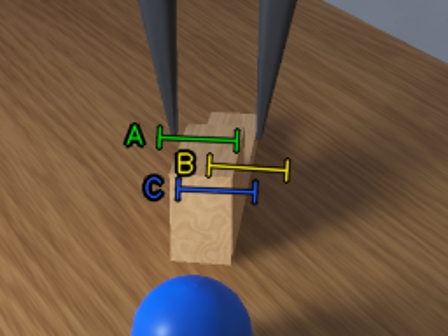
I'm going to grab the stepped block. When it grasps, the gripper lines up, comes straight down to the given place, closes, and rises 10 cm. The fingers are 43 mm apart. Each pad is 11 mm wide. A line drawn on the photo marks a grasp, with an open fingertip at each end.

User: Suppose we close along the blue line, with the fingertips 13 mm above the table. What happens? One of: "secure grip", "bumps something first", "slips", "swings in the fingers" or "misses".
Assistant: secure grip
